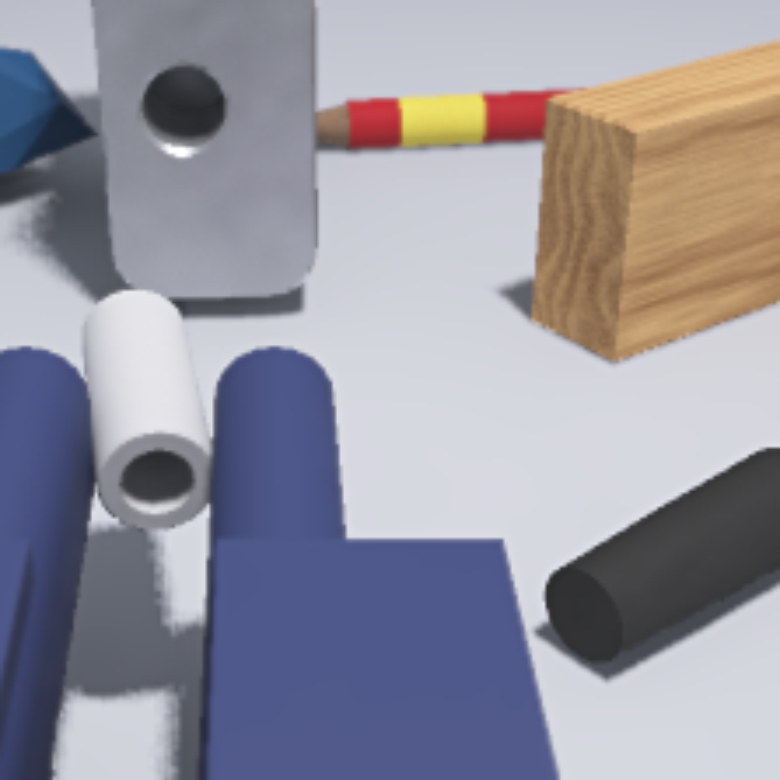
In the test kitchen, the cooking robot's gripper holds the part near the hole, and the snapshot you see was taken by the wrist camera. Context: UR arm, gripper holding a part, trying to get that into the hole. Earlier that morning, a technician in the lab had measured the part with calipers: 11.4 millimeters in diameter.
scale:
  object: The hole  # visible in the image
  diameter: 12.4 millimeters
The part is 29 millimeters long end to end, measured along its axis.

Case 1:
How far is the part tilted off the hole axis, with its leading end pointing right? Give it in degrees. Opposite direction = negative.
-8.5

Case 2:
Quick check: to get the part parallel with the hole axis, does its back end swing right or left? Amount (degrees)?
Left, 8.5°

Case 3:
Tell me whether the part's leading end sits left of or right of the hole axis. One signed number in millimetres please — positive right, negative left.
-2

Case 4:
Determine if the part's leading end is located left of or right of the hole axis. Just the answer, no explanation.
Left

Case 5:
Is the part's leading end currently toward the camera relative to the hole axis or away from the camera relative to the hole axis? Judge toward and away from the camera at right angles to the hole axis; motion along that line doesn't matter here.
Away

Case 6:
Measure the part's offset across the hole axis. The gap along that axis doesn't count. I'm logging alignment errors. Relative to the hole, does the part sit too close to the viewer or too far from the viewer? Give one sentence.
It sits too far from the viewer.
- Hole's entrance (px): [183, 109]
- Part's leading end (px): [133, 337]
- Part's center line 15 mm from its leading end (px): [144, 405]
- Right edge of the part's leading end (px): [185, 341]
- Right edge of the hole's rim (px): [225, 116]
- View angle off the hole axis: 18.0°
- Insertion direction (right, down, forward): [0.00, -0.50, 0.87]
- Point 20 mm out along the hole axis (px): [177, 155]
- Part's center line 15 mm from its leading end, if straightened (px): [122, 403]
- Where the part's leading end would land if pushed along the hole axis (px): [167, 136]
